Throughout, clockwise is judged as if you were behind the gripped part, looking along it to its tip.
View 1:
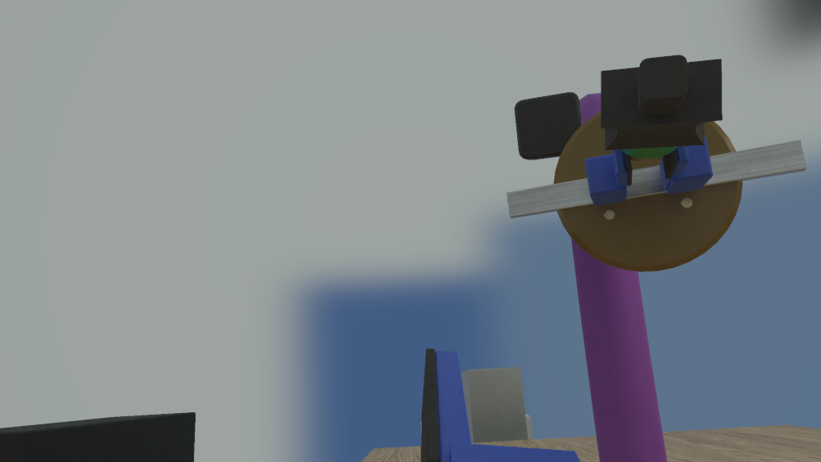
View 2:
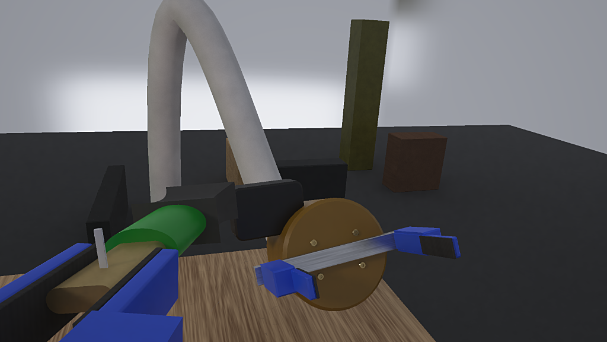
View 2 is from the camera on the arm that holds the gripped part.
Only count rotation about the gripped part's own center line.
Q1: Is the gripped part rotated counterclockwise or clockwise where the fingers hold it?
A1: Counterclockwise
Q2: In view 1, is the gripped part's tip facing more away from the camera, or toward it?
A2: Toward
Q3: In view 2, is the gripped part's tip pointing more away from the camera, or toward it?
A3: Away
